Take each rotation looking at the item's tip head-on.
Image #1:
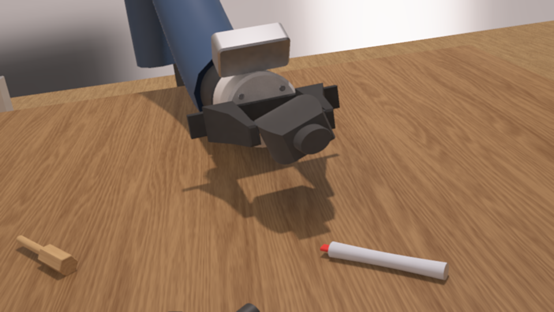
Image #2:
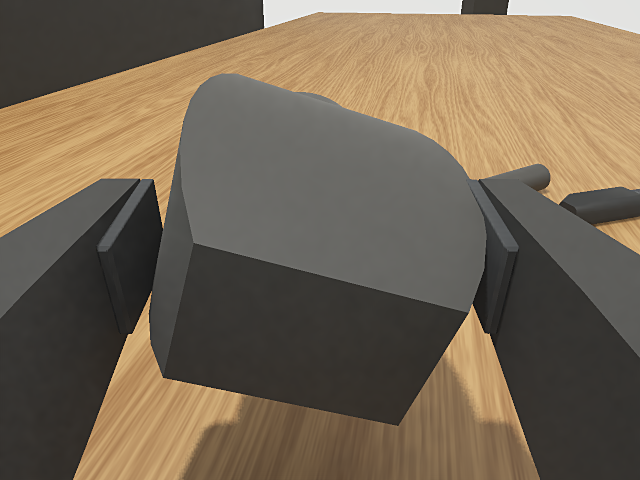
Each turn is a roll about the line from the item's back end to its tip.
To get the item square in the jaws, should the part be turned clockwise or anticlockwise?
clockwise
